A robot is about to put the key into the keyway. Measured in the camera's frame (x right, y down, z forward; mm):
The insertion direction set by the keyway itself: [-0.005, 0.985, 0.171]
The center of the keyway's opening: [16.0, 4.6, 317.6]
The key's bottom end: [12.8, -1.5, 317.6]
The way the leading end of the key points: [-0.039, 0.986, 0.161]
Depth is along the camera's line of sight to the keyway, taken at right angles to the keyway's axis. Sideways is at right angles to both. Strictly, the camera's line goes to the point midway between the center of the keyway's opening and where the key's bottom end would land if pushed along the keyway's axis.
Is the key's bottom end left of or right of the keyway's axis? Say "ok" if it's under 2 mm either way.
Left
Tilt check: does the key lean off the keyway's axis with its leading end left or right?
Left
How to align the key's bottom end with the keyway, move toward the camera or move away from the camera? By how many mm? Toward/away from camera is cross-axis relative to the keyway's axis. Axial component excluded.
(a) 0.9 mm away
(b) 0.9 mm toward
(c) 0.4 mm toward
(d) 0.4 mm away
b
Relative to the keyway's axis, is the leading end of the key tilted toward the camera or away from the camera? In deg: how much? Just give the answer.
Toward, 1 degree
